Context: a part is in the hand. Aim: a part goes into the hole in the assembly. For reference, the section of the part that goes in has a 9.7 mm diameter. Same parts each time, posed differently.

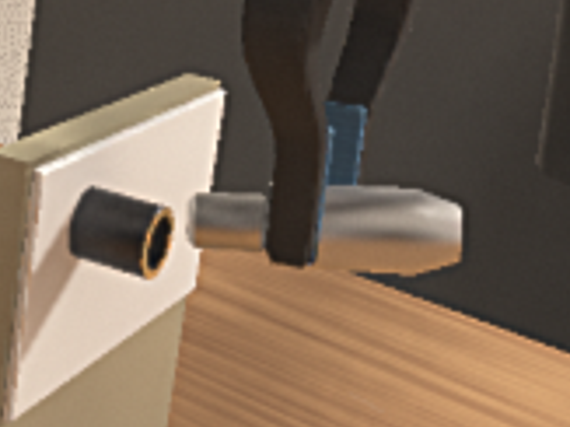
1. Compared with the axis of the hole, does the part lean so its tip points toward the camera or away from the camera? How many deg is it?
toward, 16 deg

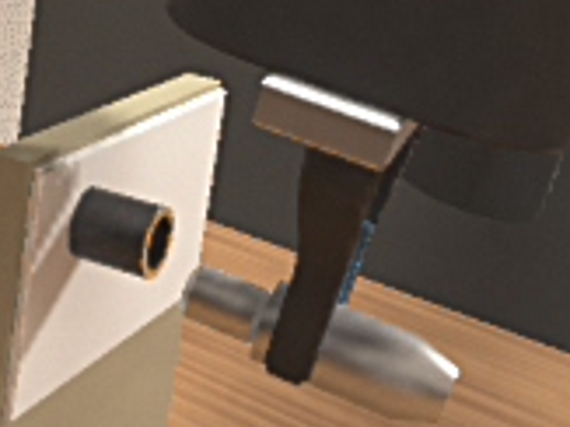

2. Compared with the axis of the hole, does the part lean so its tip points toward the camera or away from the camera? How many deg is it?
toward, 9 deg
